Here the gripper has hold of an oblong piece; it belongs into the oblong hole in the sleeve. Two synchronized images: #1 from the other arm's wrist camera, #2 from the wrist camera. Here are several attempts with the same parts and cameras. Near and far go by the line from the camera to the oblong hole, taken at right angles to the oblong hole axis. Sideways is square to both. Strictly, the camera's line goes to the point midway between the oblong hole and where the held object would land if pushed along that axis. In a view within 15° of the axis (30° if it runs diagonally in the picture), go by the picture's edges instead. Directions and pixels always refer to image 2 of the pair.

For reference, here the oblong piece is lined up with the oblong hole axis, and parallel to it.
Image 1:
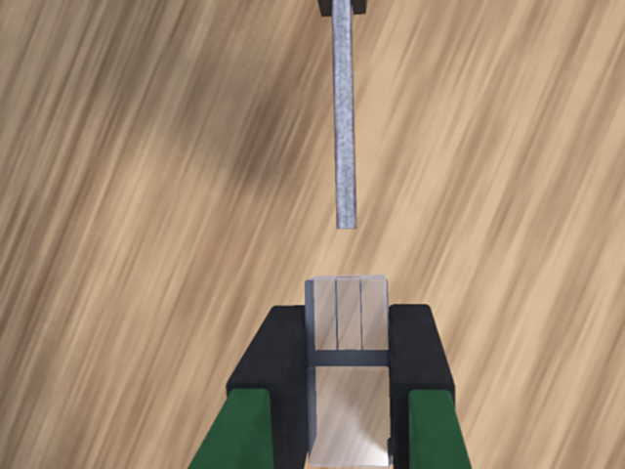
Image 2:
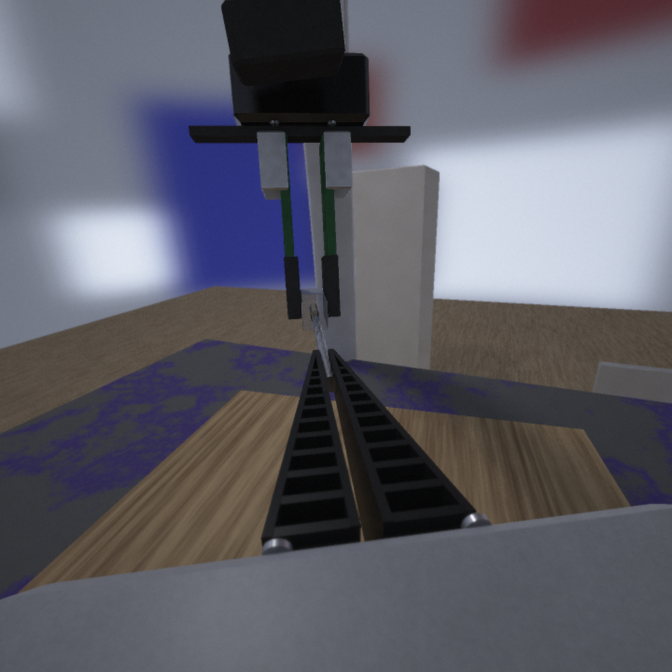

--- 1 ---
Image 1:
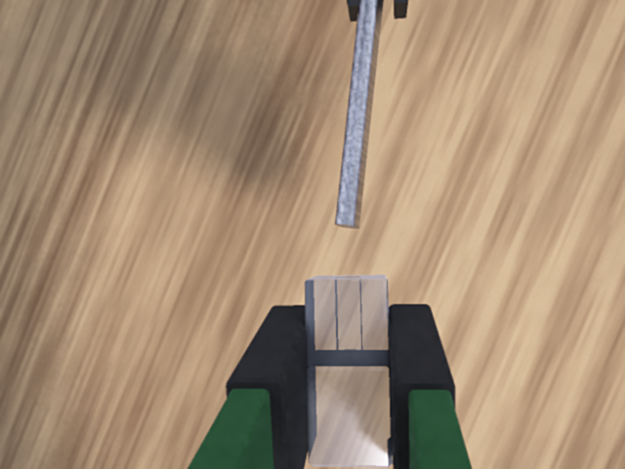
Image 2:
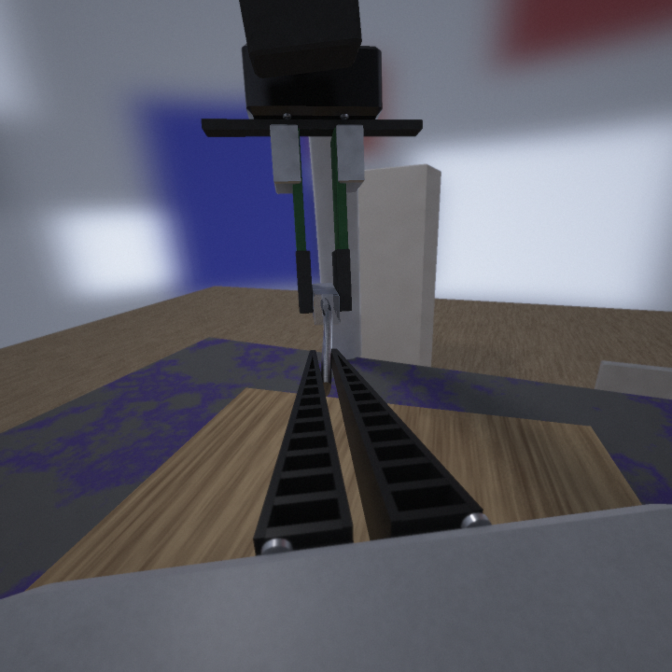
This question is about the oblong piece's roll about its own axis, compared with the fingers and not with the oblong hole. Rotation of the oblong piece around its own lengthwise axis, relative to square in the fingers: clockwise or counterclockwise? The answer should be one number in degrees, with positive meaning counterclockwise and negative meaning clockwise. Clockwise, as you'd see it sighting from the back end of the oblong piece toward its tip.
-16

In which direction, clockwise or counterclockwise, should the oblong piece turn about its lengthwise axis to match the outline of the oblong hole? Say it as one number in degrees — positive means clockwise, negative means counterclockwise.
-16

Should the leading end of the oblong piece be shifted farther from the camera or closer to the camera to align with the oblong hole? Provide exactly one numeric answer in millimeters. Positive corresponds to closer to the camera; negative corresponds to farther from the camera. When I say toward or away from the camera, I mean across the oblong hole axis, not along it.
0.1
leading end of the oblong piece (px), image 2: x=328, y=316
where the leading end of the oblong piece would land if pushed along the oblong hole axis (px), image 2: x=326, y=310

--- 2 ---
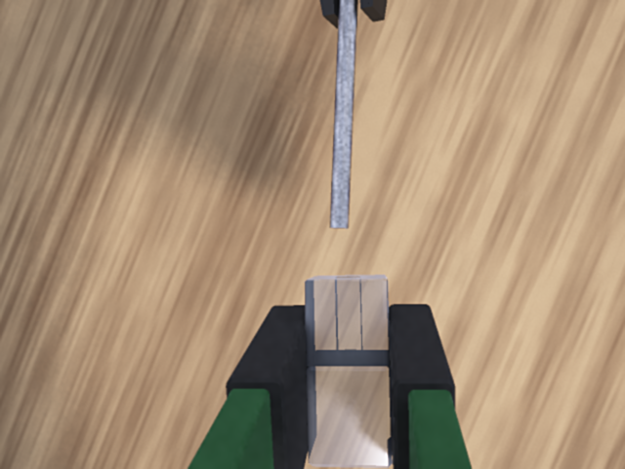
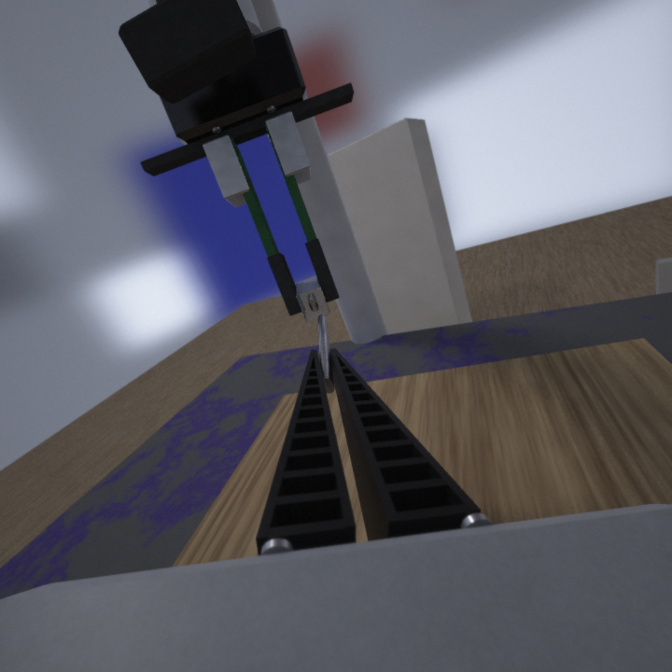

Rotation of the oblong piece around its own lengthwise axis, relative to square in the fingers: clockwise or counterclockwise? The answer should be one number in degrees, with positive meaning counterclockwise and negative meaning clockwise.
22

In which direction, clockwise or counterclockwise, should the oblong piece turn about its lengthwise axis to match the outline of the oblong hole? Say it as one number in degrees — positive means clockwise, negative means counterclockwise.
4

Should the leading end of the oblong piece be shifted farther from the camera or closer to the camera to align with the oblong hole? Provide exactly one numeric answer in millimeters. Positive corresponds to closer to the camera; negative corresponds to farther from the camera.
6.9
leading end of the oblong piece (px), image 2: x=322, y=319
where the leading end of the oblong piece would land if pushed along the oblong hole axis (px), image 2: x=320, y=314

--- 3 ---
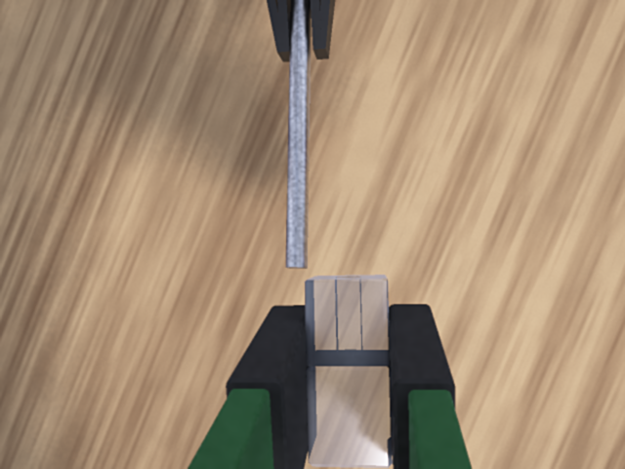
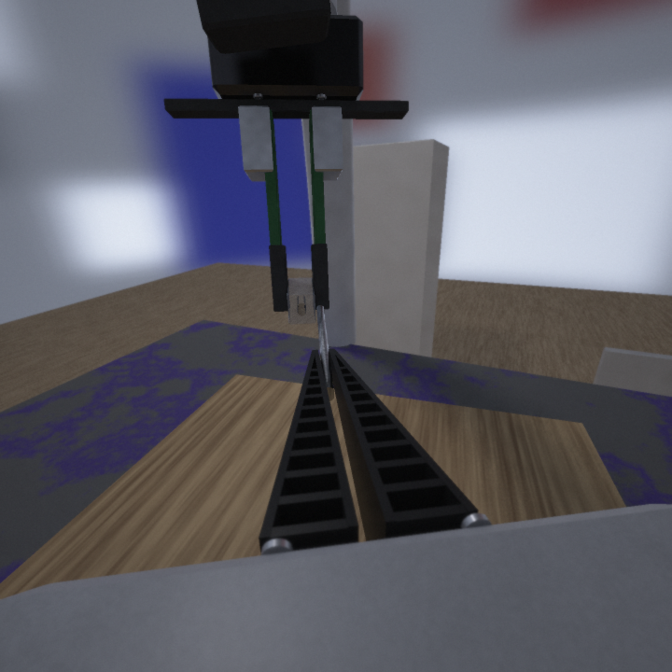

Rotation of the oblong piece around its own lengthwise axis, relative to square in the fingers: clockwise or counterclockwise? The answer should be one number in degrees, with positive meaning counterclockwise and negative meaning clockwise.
0

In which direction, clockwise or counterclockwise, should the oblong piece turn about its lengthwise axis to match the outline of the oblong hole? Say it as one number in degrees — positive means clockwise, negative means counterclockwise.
0

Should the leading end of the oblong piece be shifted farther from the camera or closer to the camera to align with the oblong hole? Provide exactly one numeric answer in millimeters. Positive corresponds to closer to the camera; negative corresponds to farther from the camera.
1.2
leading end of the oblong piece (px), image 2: x=320, y=310
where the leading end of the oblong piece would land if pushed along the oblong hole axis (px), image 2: x=320, y=309

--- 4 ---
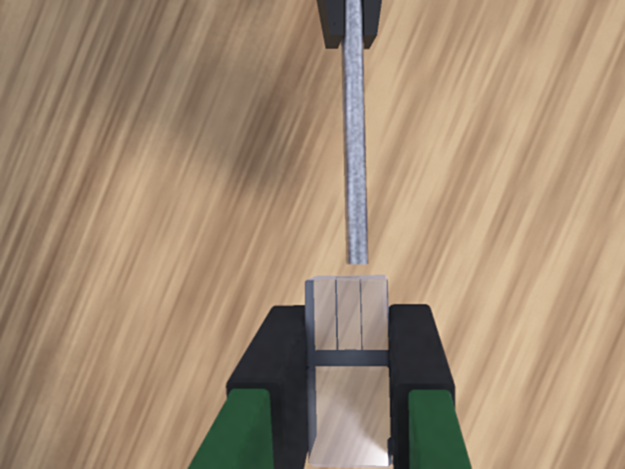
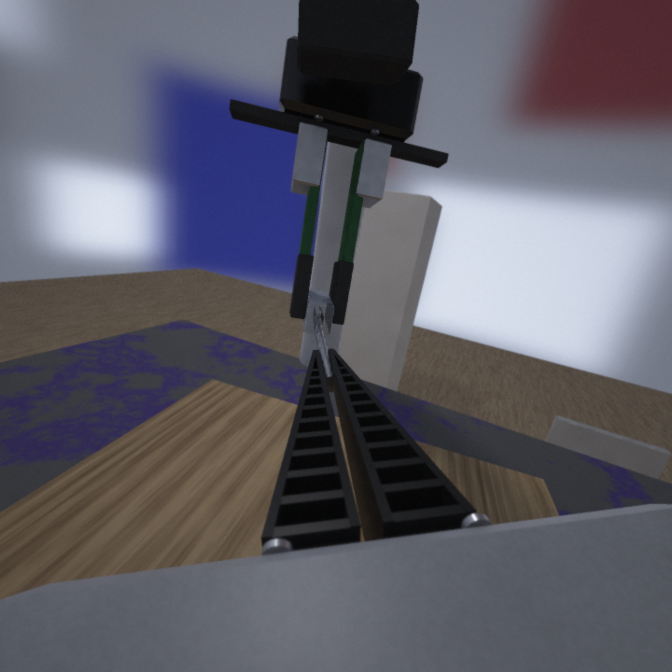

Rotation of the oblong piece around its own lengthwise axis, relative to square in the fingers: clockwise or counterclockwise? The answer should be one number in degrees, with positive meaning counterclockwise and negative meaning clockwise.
0

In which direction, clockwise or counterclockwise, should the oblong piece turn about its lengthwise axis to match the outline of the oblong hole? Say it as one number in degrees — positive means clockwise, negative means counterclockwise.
12
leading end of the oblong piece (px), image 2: x=316, y=321
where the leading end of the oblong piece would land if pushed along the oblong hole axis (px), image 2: x=315, y=320

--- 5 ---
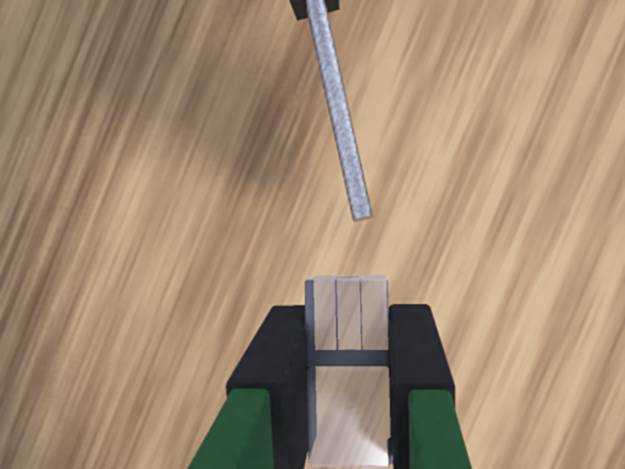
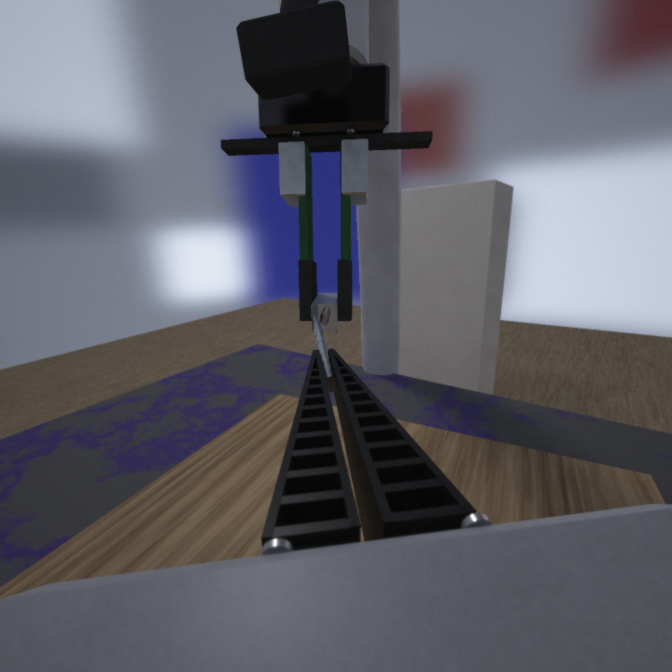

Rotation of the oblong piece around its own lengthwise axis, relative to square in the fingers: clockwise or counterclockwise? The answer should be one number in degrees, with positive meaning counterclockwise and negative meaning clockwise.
0

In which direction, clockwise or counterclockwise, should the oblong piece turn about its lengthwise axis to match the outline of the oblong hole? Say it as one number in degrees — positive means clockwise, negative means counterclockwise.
0

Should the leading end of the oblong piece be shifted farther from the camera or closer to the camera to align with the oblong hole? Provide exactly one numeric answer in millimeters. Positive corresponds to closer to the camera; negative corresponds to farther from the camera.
-0.3
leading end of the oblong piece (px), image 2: x=316, y=321
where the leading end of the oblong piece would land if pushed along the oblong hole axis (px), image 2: x=318, y=316
